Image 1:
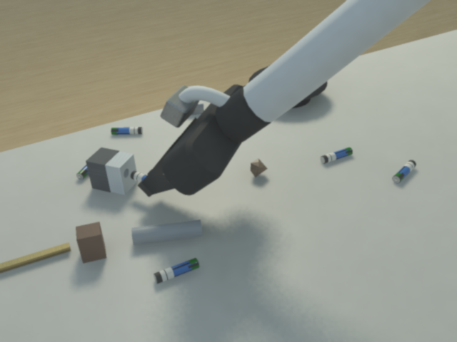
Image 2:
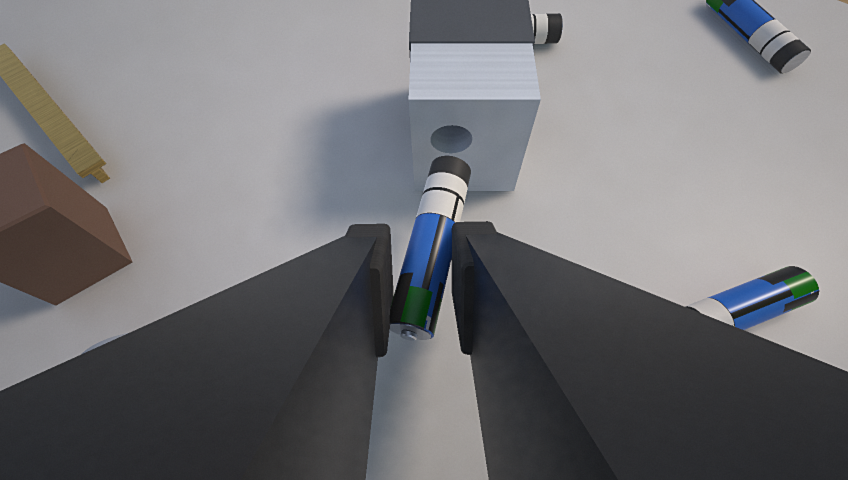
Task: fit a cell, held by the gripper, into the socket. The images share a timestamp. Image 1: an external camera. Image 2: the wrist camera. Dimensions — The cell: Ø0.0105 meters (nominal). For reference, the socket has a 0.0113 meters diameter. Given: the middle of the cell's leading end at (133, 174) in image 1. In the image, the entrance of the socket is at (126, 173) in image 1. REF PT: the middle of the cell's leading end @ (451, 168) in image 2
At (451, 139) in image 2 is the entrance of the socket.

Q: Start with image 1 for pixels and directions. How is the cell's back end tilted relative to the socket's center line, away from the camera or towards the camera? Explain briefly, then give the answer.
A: If it were straight, the cell would be seen about 61° from end-on
It's seen about 51° from end-on
Its back end leans 61 - 51 = 10° towards the camera, so its tip points away from the camera
Final answer: Towards
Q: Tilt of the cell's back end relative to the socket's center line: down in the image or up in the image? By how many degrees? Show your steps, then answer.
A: Tip at (133, 174)
10 mm back along its center line: (139, 177)
If it were straight, that would be at (140, 176)
The difference has a component of 1.1 px down in the image
At about 0.86 px/mm, that's 1.1 / 0.86 = 1.3 mm
Its back end leans asin(1.3 / 10) = 7° that way, so its tip points up in the image
Final answer: 7° down
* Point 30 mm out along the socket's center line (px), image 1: (148, 177)
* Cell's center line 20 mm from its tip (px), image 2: (434, 234)
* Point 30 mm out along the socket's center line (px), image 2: (453, 239)
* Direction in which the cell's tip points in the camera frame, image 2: [0.23, -0.86, 0.46]
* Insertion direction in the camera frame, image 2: [0.01, -0.88, 0.47]
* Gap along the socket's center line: 9.3 mm
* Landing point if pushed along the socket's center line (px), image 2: (450, 139)
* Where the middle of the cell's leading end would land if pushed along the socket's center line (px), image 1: (126, 173)
